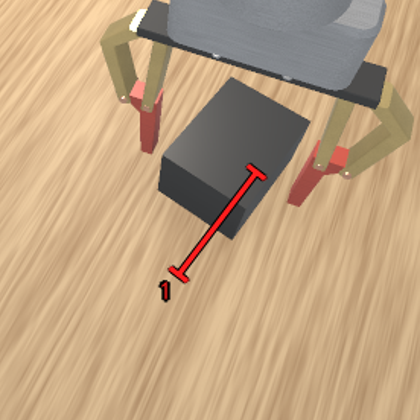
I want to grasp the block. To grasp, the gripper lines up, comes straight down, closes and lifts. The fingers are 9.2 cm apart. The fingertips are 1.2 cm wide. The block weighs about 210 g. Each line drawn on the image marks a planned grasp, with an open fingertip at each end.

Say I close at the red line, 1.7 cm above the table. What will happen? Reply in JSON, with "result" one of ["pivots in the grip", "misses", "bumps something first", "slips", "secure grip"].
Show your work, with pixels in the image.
Open fingertips: (178, 274) and (256, 172)
Way in: a finger hits the block at (258, 142).
Answer: {"result": "bumps something first"}
